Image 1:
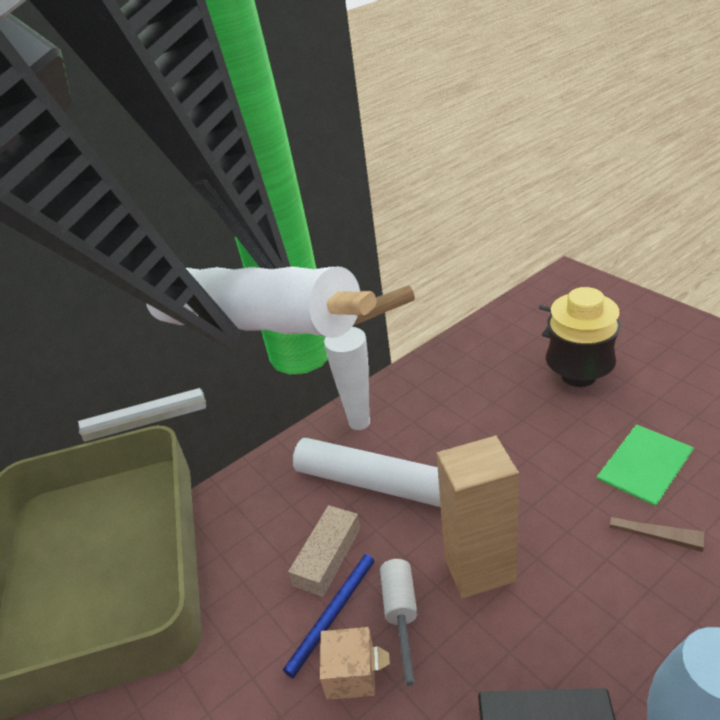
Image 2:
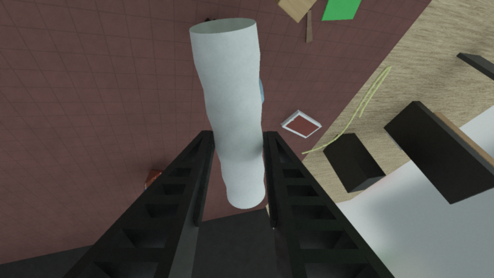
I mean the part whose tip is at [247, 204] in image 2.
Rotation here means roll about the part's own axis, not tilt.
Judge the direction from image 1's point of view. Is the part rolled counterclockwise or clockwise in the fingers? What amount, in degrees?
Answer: clockwise, 17.2°

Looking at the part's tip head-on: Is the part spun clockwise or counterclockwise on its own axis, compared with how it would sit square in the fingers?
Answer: clockwise
